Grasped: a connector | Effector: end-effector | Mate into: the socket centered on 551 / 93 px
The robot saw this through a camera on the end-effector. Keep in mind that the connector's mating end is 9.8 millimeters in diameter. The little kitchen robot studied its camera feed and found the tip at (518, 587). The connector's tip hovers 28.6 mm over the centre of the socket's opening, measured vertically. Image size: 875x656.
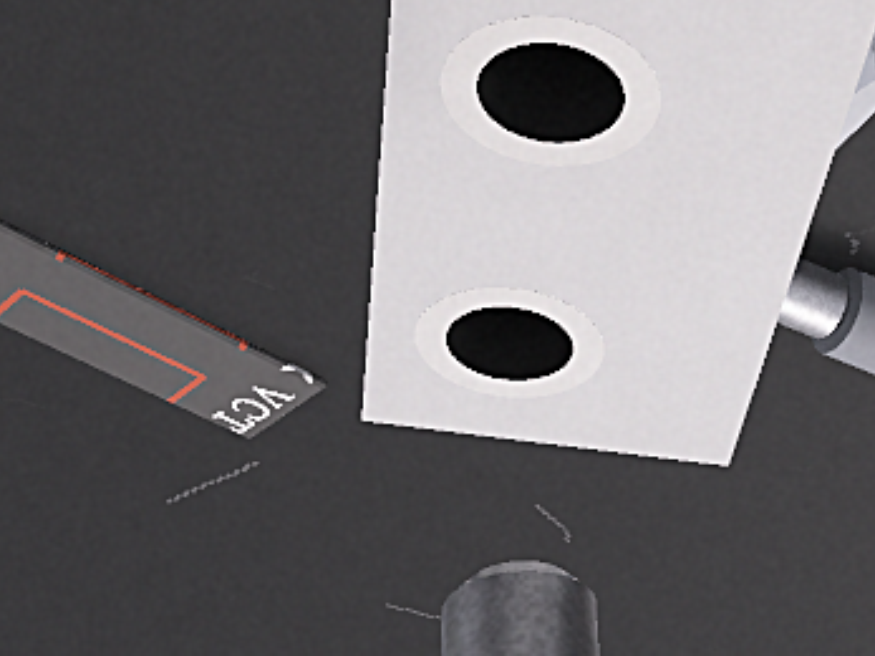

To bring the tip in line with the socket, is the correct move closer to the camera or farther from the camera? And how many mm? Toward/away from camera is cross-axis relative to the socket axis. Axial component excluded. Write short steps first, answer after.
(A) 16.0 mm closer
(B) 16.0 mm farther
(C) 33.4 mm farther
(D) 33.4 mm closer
Tip at (518, 587), socket at (551, 93)
Gap along the axis ≈ 28.6 mm
Pushed straight in, it lands at (561, 238)
Its miss has a component of 142.4 px farther from the camera
Scale that way ≈ 8.89 px/mm
Offset = 142.4 / 8.89 = 16.0 mm
Answer: A
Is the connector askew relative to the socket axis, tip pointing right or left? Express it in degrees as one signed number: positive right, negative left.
-8
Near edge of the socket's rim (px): (557, 43)
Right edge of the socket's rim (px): (624, 103)
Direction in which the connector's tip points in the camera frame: [-0.11, -0.72, 0.68]
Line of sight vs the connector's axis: 62 deg
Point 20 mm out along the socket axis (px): (518, 332)
